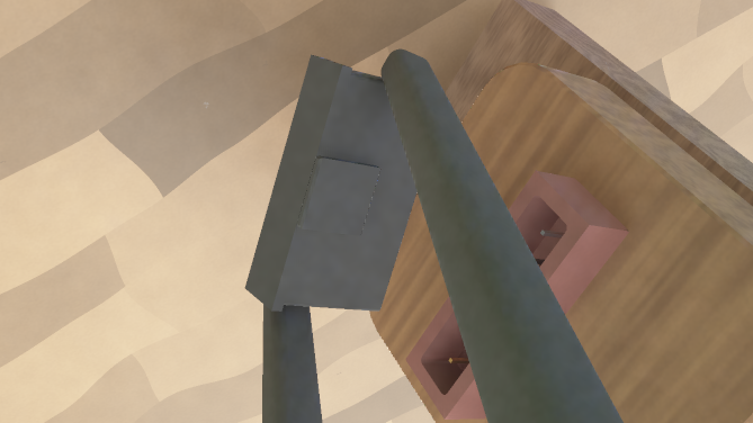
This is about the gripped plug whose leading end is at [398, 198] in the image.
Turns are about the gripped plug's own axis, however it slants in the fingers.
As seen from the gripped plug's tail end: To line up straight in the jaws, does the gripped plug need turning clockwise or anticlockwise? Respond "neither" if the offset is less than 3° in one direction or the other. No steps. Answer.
Clockwise

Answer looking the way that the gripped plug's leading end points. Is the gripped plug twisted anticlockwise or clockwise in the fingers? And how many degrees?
Anticlockwise, 20°

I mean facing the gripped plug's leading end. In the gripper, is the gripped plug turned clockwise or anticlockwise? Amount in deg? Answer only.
Clockwise, 20°

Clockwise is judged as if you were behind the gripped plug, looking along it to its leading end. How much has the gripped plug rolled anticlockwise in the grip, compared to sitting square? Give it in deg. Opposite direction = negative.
20
